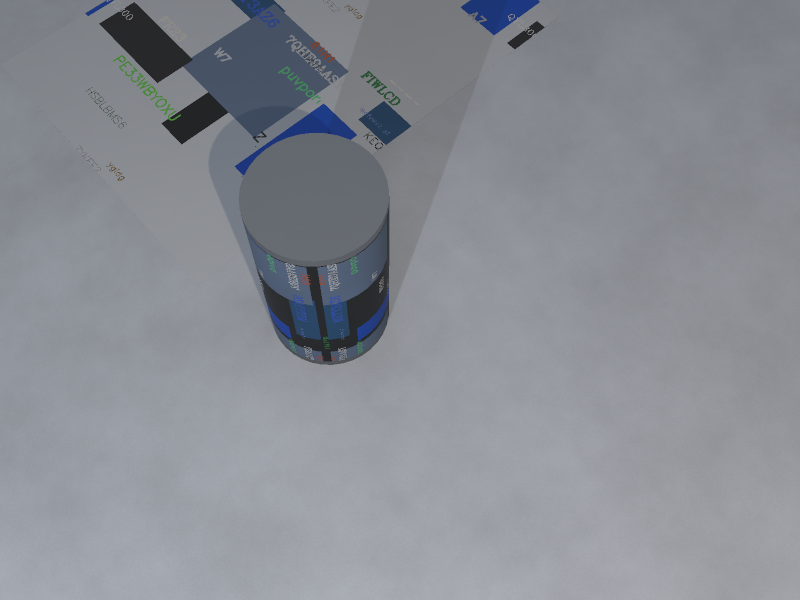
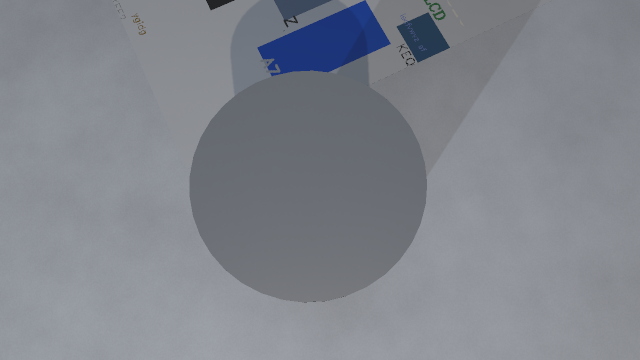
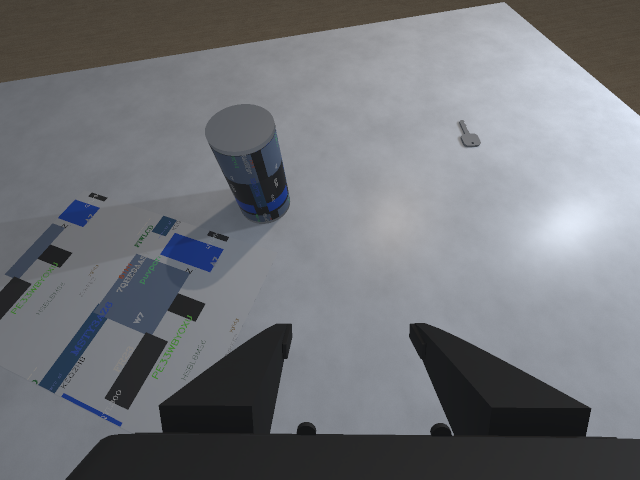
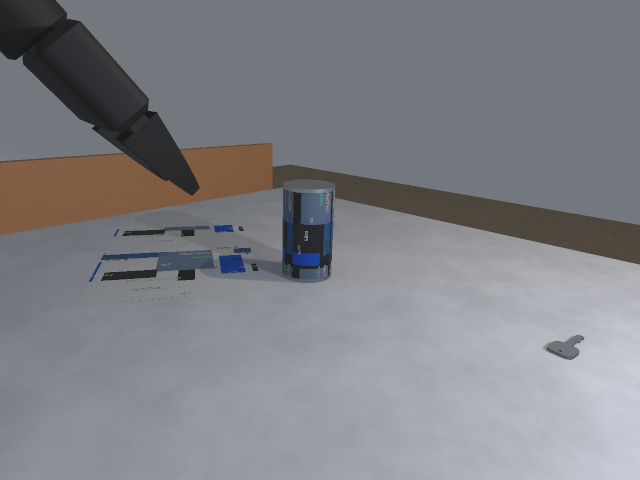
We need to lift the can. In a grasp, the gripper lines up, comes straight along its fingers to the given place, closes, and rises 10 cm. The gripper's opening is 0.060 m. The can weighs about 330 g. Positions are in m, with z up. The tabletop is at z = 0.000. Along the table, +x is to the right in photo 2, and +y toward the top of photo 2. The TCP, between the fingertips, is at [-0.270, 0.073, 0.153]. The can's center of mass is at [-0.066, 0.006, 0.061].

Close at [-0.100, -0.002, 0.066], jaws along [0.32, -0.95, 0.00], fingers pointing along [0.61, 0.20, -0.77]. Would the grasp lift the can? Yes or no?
No
